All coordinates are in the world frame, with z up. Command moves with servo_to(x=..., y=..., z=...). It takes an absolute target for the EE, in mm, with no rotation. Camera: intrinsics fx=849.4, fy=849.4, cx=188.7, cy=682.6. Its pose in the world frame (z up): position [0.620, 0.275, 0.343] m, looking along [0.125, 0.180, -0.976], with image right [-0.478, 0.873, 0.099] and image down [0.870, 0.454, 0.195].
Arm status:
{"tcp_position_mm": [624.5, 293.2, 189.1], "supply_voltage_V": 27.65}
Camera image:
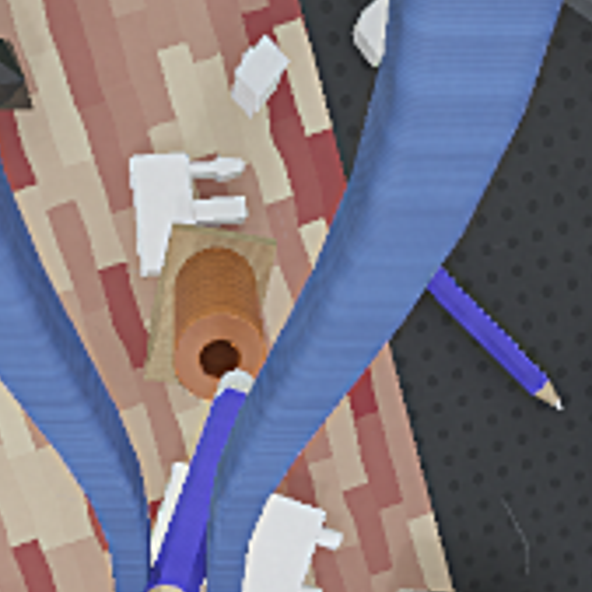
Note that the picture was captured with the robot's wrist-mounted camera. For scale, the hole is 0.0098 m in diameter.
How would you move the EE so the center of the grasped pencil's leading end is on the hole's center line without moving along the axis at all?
servo_to(x=625.7, y=289.1, z=189.4)
